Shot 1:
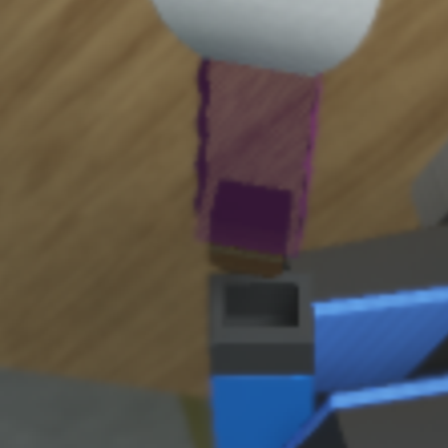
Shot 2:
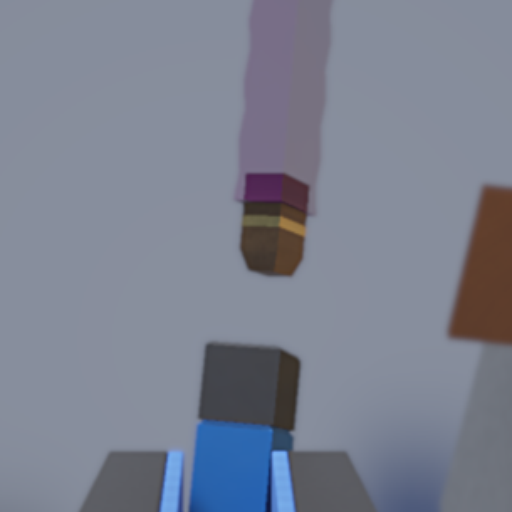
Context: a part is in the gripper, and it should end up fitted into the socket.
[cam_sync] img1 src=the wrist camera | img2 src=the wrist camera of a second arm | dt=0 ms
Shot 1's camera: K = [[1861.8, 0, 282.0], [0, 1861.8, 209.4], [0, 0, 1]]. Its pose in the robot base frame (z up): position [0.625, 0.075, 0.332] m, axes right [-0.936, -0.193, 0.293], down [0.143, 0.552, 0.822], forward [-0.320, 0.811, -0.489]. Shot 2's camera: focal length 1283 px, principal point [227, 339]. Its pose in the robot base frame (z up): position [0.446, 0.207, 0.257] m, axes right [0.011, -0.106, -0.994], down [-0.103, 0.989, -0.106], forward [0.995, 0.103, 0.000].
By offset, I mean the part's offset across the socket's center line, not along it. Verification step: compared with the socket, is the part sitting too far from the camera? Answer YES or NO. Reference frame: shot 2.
YES

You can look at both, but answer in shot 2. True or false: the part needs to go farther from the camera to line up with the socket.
False

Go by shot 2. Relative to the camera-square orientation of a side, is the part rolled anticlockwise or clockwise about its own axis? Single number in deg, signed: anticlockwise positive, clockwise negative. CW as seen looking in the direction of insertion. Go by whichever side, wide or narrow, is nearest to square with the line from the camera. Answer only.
-25

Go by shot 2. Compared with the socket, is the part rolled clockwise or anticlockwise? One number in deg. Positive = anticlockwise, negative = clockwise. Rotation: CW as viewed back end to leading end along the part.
-11

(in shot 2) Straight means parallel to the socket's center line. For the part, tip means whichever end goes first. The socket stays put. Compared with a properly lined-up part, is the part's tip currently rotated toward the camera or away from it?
The tip is rotated 3° away from the camera.

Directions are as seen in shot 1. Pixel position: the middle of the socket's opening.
[260, 305]

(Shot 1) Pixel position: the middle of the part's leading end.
[247, 260]

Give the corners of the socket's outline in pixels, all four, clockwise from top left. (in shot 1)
[223, 284], [297, 282], [298, 326], [223, 327]

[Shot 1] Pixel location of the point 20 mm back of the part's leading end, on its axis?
[256, 140]

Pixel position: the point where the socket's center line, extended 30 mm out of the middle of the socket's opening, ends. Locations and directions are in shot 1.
[256, 130]

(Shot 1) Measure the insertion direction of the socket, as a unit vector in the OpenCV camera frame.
[0.00, 0.51, 0.86]

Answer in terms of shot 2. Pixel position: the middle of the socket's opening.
[255, 348]

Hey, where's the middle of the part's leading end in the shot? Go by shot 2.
[270, 274]

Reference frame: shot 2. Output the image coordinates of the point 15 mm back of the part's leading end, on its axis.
[282, 127]

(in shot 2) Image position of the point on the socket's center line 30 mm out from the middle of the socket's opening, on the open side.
[283, 56]

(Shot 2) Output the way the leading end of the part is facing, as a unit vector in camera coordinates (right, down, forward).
[-0.09, 0.99, -0.05]

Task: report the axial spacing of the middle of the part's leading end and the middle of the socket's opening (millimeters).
7.7

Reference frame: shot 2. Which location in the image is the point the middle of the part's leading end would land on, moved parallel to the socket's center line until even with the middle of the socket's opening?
[262, 350]

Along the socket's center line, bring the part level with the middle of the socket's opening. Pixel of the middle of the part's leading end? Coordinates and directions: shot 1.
[249, 300]
